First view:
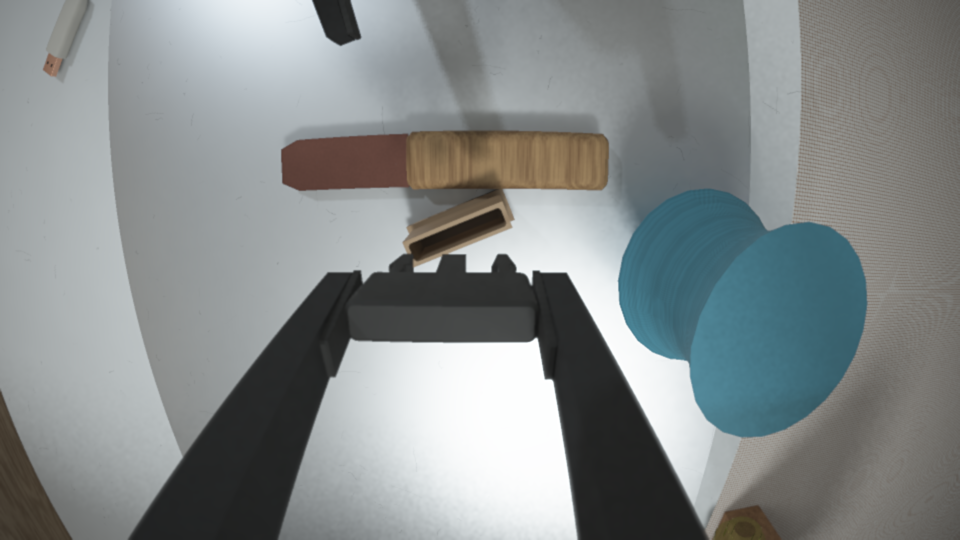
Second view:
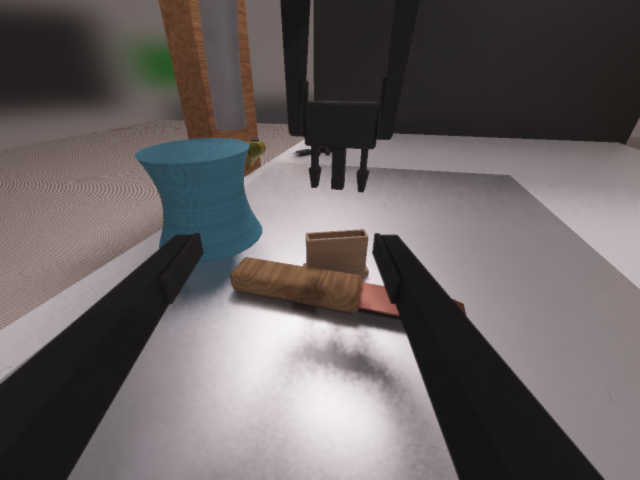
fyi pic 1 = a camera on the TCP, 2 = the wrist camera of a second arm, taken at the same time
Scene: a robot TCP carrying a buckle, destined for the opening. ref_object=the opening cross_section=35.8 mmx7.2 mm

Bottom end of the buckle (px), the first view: x=454, y=263
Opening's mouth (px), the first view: x=456, y=235
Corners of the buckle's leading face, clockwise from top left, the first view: x=401, y=253, x=508, y=253, x=507, y=274, x=402, y=273
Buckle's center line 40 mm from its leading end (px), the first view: x=442, y=312
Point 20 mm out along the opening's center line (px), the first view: x=453, y=247
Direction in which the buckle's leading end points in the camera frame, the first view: [0.01, -0.26, 0.96]
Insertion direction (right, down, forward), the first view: [0.00, -0.26, 0.97]
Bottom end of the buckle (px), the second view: x=337, y=188
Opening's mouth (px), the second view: x=336, y=234
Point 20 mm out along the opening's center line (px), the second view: x=337, y=205
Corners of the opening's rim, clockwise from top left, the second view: x=307, y=233, x=362, y=230, x=365, y=235, x=309, y=239
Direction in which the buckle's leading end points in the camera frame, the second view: [0.01, 0.87, 0.49]
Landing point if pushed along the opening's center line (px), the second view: x=336, y=232
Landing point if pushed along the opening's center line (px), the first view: x=459, y=242
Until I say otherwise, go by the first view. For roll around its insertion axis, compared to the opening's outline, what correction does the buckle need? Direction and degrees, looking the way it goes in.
Counterclockwise 22.3°
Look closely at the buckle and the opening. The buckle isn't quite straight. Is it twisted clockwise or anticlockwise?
clockwise
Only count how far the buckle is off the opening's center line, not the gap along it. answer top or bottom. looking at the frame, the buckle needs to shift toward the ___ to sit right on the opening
top
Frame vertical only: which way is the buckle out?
Toward the bottom
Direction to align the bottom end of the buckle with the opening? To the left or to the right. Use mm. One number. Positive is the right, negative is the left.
-0.9
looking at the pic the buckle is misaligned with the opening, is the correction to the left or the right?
to the left
